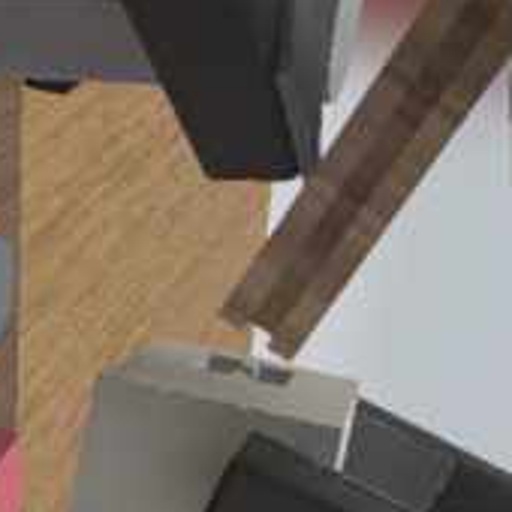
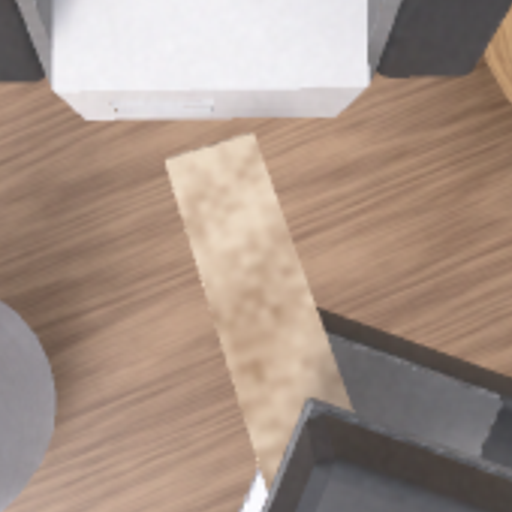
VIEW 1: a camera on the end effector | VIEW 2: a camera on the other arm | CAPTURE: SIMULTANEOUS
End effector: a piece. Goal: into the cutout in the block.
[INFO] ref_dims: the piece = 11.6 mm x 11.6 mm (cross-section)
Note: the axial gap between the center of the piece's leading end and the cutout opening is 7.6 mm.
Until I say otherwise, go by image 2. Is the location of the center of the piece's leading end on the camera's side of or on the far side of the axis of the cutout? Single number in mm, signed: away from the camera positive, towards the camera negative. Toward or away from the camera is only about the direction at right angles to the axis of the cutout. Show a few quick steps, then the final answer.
Image 2: tip at [211, 162], cutout at [162, 107]
Image 1: tip at [262, 325], cutout at [245, 369]
Let g be the gap along the axis, d the offset away from image 2's camera, and s the offset to the right in image 2
s ≈ 6.3 mm
In image 2 it looks 7.2 mm out along the axis: 0.99 g + 0.12 d = 7.2
In image 1 it looks 1.0 mm across the axis (right is positive): -0.99 d - 0.16 s = 1.0
Solving: g = 7.5 mm, d = -2.0 mm
Answer: -2.0
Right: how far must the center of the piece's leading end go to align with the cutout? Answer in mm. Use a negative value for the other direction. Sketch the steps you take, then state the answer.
Tip at [211, 162], cutout at [162, 107]
Gap along the axis ≈ 7.6 mm
Pushed straight in, it lands at [211, 104]
Its miss has a component of 48.3 px right
Scale that way ≈ 7.64 px/mm
Offset = 48.3 / 7.64 = 6.3 mm
Answer: -6.3
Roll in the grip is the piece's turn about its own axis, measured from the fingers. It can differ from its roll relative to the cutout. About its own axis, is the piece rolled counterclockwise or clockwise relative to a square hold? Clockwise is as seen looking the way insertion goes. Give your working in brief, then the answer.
Across its tip, its midline runs from [173, 174] to [249, 151]
Square in the fingers, that would run from [174, 176] to [249, 149]
So it's rolled about 6° clockwise
Answer: Clockwise
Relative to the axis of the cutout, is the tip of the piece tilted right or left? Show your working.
Tip at [211, 162]
30 mm back along its center line: [284, 381]
If it were straight, that would be at [214, 396]
The difference has a component of 64.8 px right
At about 8.17 px/mm, that's 64.8 / 8.17 = 7.9 mm
Its tail end leans asin(7.9 / 30) = 15° that way, so its tip points left
Answer: Left
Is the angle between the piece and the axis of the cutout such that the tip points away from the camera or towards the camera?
Away
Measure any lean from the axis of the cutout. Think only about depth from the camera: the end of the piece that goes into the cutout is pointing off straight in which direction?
Away from the camera
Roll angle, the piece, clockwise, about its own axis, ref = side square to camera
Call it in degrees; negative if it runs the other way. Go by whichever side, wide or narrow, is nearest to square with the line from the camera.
3
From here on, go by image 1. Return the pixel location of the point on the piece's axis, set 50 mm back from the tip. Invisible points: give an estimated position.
[475, 17]
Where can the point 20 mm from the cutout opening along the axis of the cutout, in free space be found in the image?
[274, 233]
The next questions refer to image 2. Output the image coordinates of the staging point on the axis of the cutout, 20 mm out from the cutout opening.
[164, 259]
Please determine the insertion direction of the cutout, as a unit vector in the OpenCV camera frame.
[-0.01, -1.00, 0.05]
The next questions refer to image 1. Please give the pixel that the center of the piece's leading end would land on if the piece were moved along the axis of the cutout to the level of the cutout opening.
[250, 378]
